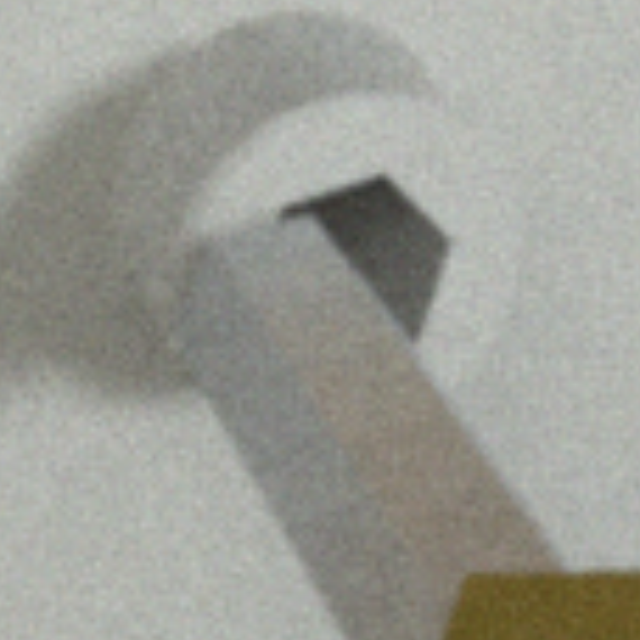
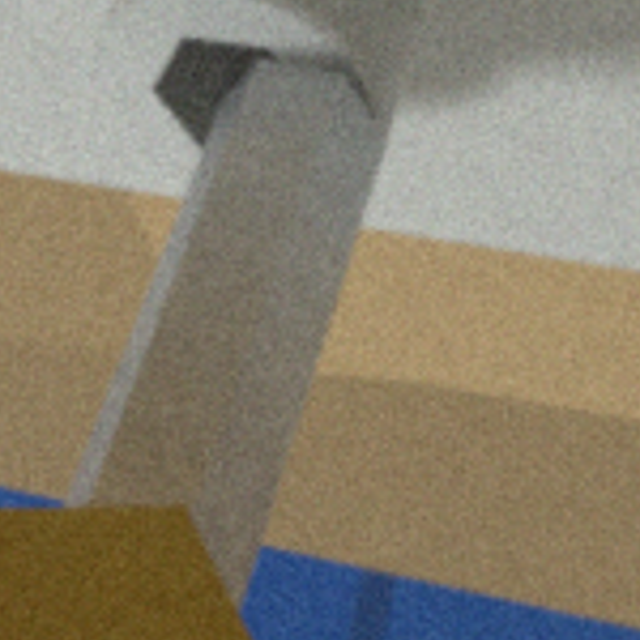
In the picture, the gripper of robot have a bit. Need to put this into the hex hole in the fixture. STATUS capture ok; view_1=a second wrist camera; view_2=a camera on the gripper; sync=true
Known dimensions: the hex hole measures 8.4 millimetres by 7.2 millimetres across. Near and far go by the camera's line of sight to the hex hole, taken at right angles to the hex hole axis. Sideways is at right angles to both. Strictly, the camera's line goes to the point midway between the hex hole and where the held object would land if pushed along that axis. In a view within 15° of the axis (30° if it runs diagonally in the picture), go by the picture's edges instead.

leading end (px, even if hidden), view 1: (267, 304)
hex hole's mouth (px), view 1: (350, 275)
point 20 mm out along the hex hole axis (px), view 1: (557, 570)
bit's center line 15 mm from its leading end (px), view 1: (406, 520)
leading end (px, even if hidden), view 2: (305, 114)
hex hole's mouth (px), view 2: (235, 101)
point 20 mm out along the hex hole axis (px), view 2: (109, 427)
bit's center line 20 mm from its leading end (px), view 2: (187, 449)
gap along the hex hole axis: 0.2 mm
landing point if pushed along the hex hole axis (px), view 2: (306, 112)
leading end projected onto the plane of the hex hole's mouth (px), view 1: (265, 302)
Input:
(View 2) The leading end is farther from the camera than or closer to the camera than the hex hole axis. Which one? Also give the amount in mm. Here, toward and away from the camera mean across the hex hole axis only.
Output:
closer, 1.2 mm
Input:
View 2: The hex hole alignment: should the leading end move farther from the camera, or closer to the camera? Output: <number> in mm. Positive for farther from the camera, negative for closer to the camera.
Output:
1.2
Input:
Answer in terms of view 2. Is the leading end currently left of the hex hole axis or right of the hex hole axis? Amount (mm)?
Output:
right, 3.2 mm
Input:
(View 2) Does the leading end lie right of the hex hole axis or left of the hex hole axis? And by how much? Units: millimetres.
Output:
right, 3.2 mm
